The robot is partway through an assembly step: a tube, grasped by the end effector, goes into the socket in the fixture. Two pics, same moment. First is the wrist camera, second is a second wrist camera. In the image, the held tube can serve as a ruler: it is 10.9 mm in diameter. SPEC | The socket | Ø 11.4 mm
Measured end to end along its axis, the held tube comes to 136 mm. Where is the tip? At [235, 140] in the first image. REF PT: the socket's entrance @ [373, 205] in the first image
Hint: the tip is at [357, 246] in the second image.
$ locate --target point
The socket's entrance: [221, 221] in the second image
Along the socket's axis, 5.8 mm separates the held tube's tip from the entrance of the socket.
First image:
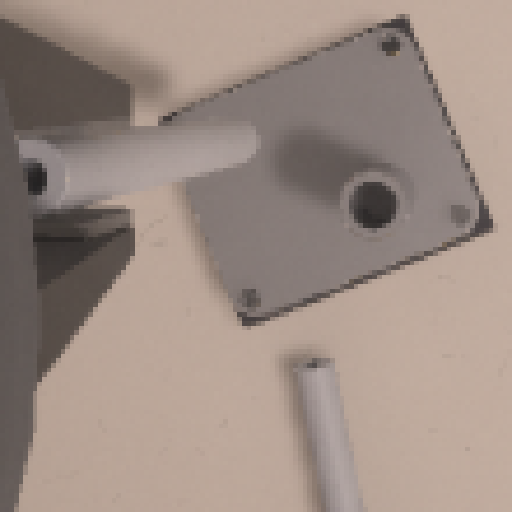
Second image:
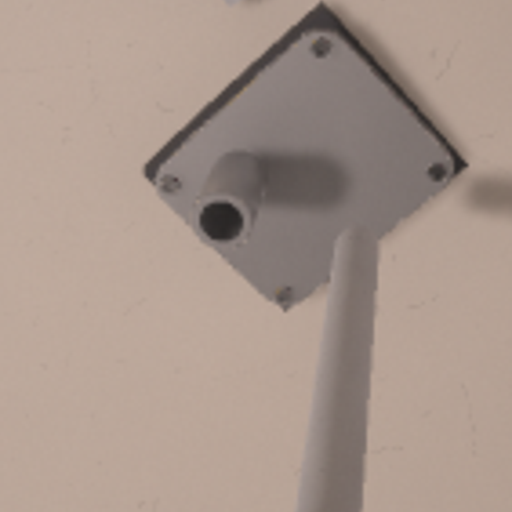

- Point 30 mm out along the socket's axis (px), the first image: [360, 217]
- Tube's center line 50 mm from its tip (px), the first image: [184, 150]
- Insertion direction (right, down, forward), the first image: [0.16, 0.00, 0.99]
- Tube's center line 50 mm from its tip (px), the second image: [345, 351]
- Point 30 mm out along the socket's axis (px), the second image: [199, 275]
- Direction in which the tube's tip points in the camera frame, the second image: [0.01, -0.50, 0.87]
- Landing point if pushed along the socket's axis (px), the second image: [358, 236]
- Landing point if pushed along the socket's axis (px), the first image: [240, 140]

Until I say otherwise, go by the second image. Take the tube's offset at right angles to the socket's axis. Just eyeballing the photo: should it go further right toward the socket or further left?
It should go further left.

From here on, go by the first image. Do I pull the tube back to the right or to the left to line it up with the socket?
right

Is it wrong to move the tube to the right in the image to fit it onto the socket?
No
